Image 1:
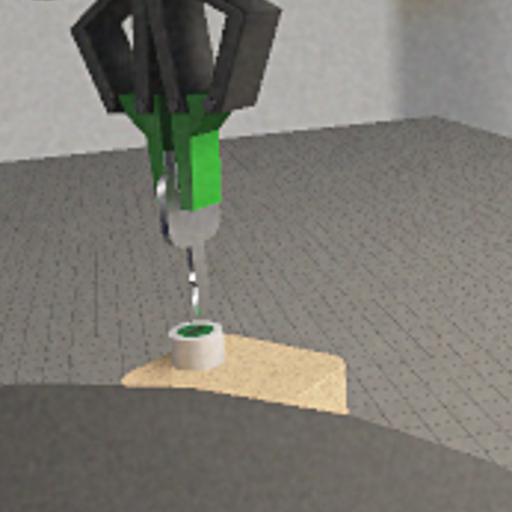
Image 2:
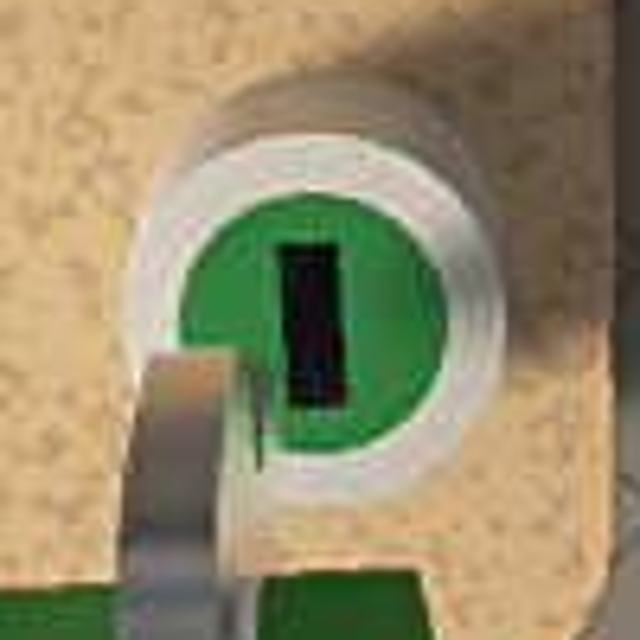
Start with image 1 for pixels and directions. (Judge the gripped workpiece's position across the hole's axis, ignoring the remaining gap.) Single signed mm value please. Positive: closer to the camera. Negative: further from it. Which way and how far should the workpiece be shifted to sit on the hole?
-1

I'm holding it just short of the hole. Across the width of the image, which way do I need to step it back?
To the left.
